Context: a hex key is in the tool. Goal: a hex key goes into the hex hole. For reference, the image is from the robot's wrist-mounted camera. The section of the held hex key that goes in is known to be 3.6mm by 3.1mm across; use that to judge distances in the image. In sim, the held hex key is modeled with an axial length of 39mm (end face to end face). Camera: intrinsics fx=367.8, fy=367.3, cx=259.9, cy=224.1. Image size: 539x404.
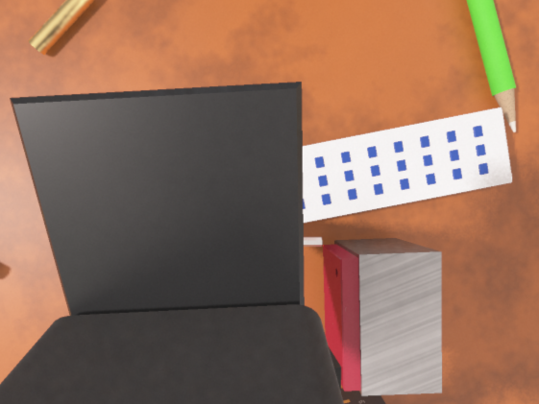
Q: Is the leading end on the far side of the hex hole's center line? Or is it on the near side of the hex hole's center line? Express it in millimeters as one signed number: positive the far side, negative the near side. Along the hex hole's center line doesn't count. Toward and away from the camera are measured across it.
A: -5
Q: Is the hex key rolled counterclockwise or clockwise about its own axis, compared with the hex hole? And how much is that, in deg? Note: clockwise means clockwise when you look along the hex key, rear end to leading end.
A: Hard to tell from this view: probably between 6 degrees clockwise and 45 degrees counterclockwise. I'd look again from closer, or from another side.
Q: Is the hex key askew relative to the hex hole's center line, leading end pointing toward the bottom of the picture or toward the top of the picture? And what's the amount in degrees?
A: down, 2 degrees
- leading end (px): (321, 242)
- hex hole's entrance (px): (336, 272)
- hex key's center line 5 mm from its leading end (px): (308, 242)
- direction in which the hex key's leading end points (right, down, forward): [1.00, 0.00, 0.01]
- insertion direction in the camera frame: [1.00, -0.04, 0.00]
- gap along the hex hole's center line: 6 mm
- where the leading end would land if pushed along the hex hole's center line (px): (337, 241)
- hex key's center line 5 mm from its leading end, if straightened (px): (308, 242)
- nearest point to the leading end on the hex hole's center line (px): (321, 273)
